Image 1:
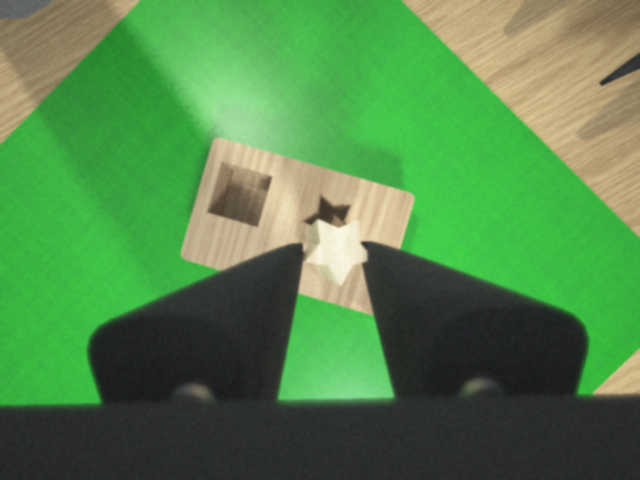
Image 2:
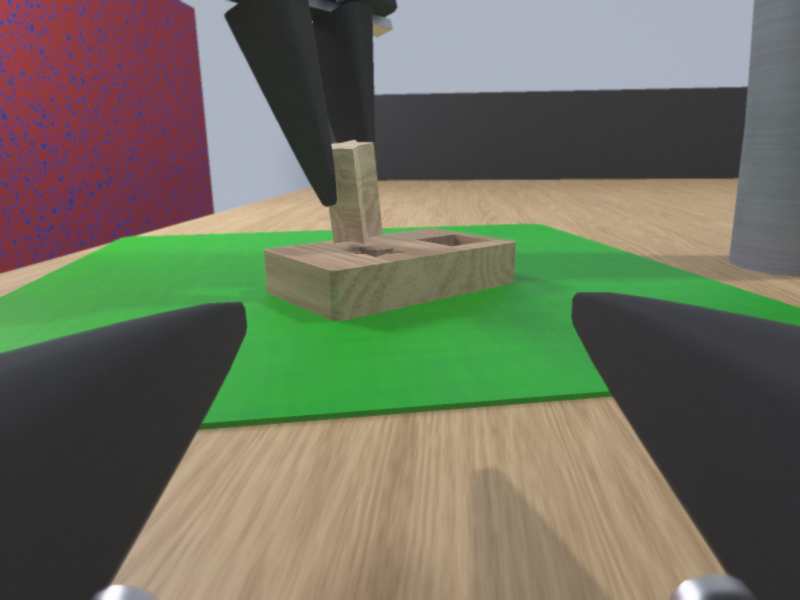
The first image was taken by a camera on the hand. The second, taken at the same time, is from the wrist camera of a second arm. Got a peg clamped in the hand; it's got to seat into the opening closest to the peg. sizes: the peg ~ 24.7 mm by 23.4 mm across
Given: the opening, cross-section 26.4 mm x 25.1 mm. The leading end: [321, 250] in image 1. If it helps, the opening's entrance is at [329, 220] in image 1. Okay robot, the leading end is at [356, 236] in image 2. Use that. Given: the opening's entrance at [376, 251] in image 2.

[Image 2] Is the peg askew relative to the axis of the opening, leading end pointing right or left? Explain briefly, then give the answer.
Leading end at [356, 236]
30 mm back along its center line: [348, 174]
If it were straight, that would be at [354, 173]
The difference has a component of 5.5 px left
At about 2.14 px/mm, that's 5.5 / 2.14 = 2.6 mm
Its rear end leans asin(2.6 / 30) = 5° that way, so its leading end points right
So: right
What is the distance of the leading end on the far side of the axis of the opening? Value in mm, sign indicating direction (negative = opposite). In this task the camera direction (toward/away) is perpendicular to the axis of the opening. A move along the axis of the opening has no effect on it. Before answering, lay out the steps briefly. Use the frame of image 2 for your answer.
Leading end at [356, 236], opening at [376, 251]
Gap along the axis ≈ 5.2 mm
Pushed straight in, it lands at [356, 246]
Its miss has a component of 4.7 px farther from the camera
Scale that way ≈ 0.36 px/mm
Offset = 4.7 / 0.36 = 13.1 mm
So: 13.1
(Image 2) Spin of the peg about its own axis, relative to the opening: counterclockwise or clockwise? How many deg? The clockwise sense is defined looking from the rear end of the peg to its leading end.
18° counterclockwise
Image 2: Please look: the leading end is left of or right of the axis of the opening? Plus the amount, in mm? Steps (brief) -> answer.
Leading end at [356, 236], opening at [376, 251]
Gap along the axis ≈ 5.2 mm
Pushed straight in, it lands at [356, 246]
Its miss has a component of 19.4 px left
Scale that way ≈ 2.09 px/mm
Offset = 19.4 / 2.09 = 9.3 mm
So: 9.3 mm left
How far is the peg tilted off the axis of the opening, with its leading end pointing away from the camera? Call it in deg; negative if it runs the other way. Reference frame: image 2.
10
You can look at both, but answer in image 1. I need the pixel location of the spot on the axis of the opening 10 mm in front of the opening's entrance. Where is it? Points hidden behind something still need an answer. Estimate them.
[329, 219]
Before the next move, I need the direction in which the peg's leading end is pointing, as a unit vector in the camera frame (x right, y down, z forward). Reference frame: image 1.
[-0.17, 0.03, 0.98]
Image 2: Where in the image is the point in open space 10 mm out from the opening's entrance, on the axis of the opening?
[375, 229]
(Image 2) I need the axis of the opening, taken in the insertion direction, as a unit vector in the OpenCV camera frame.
[0.01, 0.96, 0.26]
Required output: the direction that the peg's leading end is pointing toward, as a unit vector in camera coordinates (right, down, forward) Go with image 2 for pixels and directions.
[0.09, 0.90, 0.43]
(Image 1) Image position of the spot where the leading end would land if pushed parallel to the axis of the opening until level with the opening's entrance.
[321, 250]
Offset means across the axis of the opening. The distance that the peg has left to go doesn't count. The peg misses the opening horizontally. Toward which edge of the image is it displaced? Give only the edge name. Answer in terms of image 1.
left
